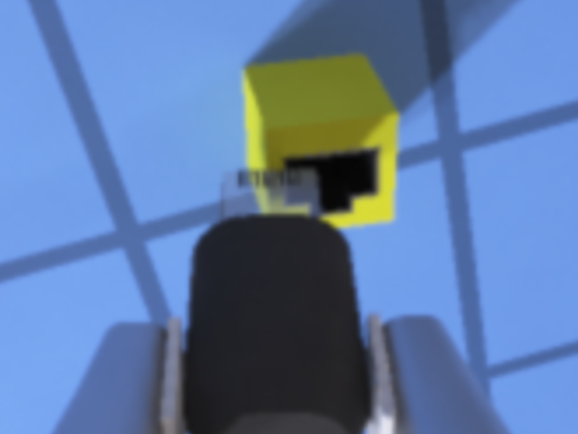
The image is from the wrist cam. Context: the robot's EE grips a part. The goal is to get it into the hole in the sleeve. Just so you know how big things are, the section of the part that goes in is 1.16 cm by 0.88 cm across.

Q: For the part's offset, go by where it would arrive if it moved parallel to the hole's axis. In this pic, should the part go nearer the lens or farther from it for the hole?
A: Farther
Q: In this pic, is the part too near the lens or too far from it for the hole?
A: Too near
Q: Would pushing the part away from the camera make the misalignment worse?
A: No
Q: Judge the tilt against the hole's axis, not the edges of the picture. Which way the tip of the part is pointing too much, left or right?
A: It points too much to the right.
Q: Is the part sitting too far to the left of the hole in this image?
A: Yes
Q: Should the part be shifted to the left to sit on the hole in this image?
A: No
